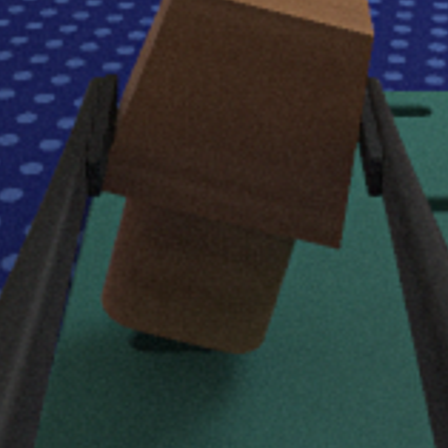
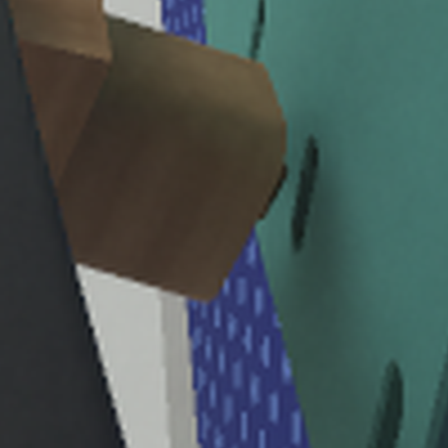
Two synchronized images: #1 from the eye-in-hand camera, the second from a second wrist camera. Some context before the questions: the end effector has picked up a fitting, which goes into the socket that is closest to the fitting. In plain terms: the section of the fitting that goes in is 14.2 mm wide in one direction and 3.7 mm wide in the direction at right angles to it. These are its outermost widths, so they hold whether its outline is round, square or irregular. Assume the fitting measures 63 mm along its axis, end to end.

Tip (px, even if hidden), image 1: [178, 319]
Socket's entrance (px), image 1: [178, 338]
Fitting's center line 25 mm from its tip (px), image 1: [214, 194]
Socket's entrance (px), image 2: [303, 196]
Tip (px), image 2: [274, 192]
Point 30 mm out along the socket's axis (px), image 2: [66, 170]
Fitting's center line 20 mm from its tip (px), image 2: [126, 146]
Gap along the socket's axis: 3.7 mm
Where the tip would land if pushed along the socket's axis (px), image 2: [303, 195]
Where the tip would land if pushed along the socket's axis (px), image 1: [179, 338]
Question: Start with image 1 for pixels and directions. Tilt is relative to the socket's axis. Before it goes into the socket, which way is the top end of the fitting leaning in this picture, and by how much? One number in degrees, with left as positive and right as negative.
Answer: -14.1°
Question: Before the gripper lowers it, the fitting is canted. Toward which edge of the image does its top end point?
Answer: Right
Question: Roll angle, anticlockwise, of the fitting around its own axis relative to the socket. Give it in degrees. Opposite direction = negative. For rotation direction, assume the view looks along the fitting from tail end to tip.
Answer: -2.4
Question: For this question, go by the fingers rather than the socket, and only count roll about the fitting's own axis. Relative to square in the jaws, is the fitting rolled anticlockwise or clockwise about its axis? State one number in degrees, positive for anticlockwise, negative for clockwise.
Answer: -2.8
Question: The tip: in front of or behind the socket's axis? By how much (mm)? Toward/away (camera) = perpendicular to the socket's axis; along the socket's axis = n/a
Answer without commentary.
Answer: 0.1 mm behind
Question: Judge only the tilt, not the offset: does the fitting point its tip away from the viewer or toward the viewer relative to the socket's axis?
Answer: Away
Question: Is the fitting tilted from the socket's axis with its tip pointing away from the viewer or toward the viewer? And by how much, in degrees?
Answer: 4.0° away
